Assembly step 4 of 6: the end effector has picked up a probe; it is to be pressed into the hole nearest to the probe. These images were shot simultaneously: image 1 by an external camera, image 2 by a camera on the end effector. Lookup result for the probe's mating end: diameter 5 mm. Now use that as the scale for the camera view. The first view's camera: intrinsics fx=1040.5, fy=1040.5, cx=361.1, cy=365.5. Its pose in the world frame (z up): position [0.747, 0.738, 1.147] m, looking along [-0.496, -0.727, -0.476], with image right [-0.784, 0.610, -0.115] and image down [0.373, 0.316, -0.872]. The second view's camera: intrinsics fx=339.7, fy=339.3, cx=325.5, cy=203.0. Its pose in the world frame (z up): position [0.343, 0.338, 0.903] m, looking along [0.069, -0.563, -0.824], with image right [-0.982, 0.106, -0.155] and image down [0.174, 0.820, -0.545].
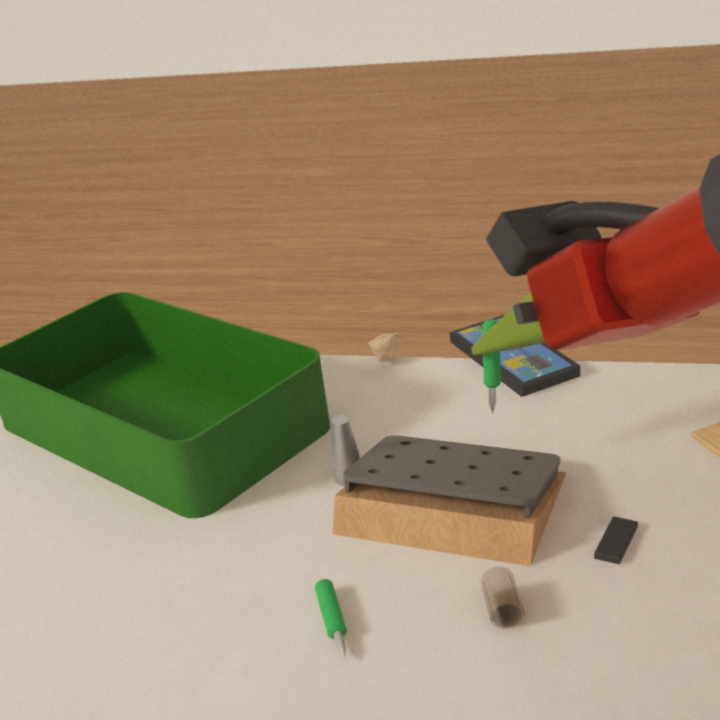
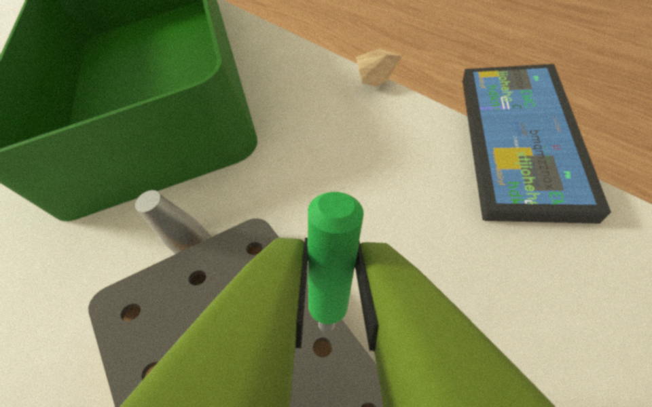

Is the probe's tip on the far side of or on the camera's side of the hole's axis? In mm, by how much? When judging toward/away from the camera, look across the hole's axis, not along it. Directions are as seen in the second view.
camera's side, 5.9 mm
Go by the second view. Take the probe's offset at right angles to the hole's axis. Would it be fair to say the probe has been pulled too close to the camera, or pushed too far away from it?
pulled
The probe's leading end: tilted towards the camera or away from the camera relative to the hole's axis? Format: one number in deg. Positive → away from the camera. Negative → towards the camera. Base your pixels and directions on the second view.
-1
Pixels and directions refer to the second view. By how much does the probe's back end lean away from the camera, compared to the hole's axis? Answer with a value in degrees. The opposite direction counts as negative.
+1
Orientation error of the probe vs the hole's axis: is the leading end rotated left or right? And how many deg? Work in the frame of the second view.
right, 1°
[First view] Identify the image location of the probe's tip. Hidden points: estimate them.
[492, 413]
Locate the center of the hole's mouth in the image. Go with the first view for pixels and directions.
[486, 452]
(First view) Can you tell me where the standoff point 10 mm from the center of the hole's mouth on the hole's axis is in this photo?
[486, 438]
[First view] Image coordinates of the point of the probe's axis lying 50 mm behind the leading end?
[491, 338]
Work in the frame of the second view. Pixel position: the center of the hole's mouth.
[322, 347]
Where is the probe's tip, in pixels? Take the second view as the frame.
[325, 334]
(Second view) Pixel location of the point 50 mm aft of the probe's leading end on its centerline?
[333, 240]
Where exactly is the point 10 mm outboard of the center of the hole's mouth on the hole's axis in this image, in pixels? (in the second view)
[323, 337]
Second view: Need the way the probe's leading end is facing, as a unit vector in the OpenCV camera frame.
[-0.03, 0.69, 0.73]
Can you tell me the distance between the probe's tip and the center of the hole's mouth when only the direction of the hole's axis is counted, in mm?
28.8 mm
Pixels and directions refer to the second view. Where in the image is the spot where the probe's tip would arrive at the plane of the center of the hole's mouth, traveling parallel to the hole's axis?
[322, 363]
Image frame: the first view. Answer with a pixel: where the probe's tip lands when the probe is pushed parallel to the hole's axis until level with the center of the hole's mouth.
[491, 455]
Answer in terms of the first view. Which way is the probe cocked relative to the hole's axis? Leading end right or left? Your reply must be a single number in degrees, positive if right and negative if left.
+2
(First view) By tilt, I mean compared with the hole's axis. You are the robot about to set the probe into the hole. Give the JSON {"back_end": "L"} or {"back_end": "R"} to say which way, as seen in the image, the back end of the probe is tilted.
{"back_end": "L"}
